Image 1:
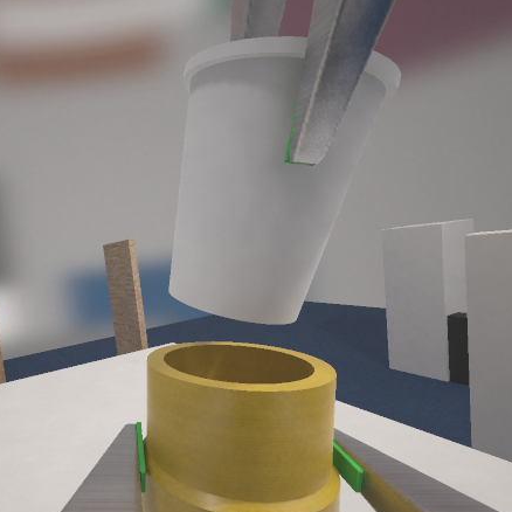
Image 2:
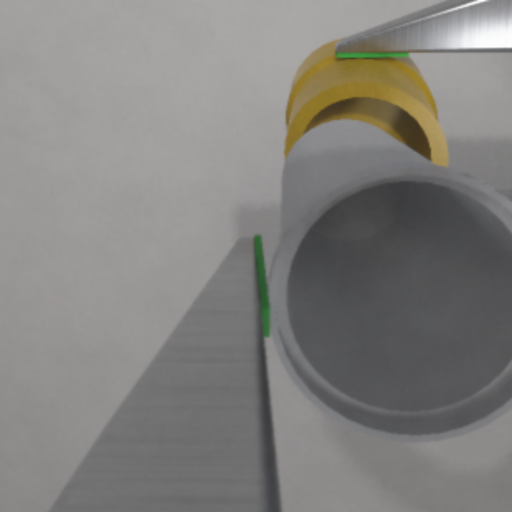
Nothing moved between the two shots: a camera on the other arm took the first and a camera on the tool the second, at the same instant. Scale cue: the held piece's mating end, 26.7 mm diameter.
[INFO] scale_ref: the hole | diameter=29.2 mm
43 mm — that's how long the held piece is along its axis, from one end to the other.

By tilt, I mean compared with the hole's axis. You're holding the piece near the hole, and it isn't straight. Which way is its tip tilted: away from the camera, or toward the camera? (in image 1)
away

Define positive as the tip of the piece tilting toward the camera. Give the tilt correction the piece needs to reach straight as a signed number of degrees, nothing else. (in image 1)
7

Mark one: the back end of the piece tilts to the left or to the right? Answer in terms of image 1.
right

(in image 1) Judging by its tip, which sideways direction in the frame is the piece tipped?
Left

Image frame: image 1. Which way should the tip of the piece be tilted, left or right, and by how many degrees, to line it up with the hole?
Right, 11 degrees

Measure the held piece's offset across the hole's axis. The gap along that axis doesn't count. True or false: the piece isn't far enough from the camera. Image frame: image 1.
False

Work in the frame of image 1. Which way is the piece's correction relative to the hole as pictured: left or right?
Right

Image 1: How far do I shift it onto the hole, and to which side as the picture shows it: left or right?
1.2 mm to the right

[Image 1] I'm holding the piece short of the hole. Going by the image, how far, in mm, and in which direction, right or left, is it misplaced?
1.2 mm, left
